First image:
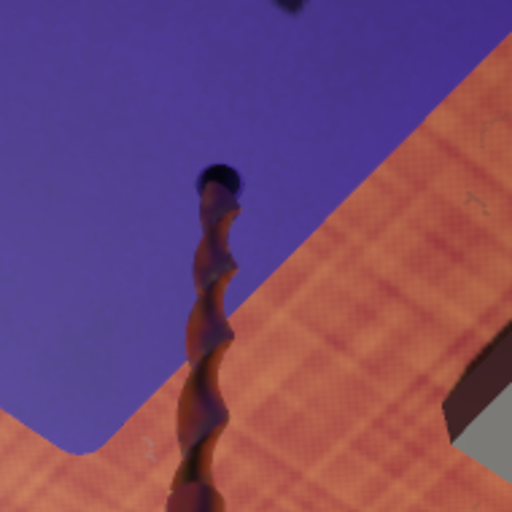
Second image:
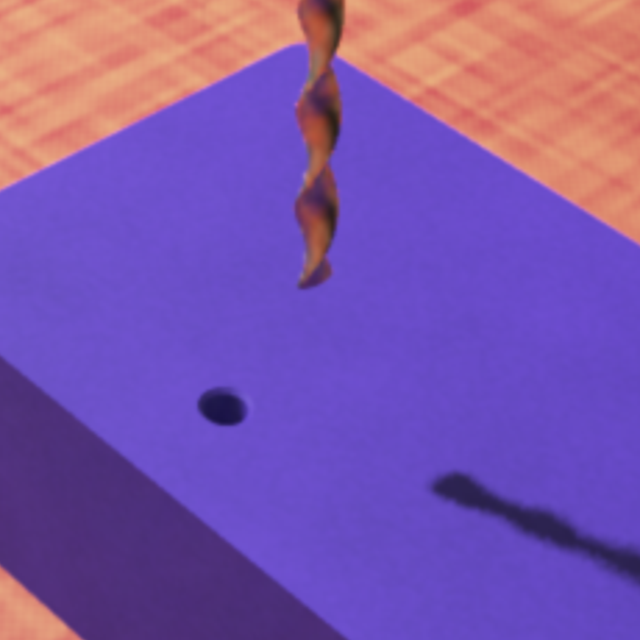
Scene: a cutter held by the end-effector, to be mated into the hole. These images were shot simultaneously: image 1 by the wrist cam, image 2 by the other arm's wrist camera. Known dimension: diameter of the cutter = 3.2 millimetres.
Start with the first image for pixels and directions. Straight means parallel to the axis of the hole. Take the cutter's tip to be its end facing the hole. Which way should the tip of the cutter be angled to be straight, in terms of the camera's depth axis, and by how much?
Away from the camera, 4°
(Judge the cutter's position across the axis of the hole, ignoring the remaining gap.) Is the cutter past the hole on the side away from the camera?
No
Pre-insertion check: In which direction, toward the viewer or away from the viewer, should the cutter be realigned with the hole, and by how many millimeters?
Away from the viewer, 6 mm
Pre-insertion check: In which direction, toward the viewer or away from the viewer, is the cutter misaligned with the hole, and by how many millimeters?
Toward the viewer, 6 mm
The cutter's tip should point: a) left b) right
a
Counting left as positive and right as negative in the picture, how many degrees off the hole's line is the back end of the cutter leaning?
2°
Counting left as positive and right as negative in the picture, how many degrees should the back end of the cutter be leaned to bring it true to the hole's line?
-2°
